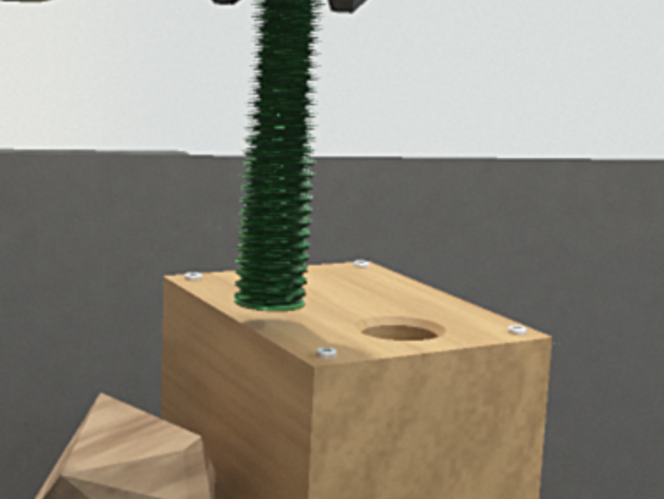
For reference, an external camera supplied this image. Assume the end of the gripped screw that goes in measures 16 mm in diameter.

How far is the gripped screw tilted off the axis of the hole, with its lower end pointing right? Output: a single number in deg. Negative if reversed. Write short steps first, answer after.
Lower end at (269, 304)
50 mm back along its center line: (284, 70)
If it were straight, that would be at (278, 70)
The difference has a component of 4.8 px right
At about 4.83 px/mm, that's 4.8 / 4.83 = 1.0 mm
Its back end leans asin(1.0 / 50) = 1° that way, so its lower end points left
So: -1
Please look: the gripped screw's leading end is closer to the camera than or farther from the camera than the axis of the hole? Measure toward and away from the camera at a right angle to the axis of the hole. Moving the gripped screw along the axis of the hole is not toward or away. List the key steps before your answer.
Lower end at (269, 304), hole at (400, 328)
Gap along the axis ≈ 4.7 mm
Pushed straight in, it lands at (268, 325)
Its miss has a component of 3.3 px closer to the camera
Scale that way ≈ 1.22 px/mm
Offset = 3.3 / 1.22 = 2.7 mm
So: closer
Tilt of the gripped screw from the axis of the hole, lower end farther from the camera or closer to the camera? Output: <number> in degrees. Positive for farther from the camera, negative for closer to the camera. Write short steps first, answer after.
If it were straight, the gripped screw would be seen about 76° from end-on
It's seen about 79° from end-on
Its back end leans 79 - 76 = 3° farther from the camera, so its lower end points closer to the camera
So: -3
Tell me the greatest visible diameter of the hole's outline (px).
78 px
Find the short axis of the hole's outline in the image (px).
20 px
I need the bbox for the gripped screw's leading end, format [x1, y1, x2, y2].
[235, 297, 303, 311]
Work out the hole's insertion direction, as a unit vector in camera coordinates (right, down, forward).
[-0.06, 0.98, 0.17]
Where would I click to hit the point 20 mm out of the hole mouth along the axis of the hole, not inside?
(405, 238)
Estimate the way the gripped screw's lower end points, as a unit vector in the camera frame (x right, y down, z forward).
[-0.08, 0.99, 0.12]
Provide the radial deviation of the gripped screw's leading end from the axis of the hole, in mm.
28.6 mm
